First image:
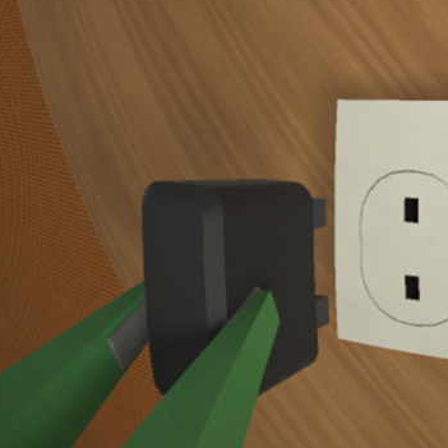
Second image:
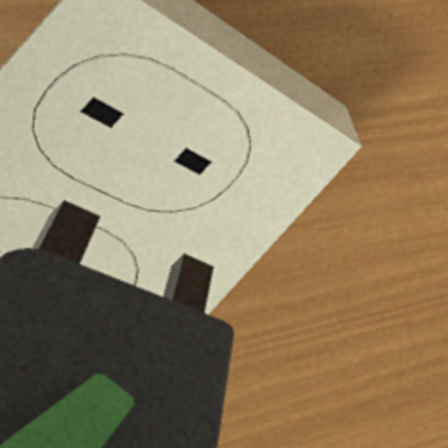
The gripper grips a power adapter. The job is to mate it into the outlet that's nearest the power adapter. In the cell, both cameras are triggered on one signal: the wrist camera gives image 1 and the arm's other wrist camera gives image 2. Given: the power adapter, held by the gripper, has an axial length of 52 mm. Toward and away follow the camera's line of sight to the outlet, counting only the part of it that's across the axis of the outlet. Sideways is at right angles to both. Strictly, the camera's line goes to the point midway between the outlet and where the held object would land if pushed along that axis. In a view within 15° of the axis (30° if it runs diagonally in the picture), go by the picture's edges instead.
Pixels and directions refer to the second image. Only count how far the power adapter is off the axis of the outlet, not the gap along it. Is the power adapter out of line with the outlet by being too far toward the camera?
No
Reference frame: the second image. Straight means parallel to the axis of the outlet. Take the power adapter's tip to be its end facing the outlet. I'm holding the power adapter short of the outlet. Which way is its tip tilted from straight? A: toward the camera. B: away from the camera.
A
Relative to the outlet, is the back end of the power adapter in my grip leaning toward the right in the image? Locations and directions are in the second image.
No
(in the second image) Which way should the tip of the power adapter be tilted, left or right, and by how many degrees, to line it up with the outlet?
Left, 5 degrees
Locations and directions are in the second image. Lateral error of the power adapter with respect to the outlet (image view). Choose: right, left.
Right
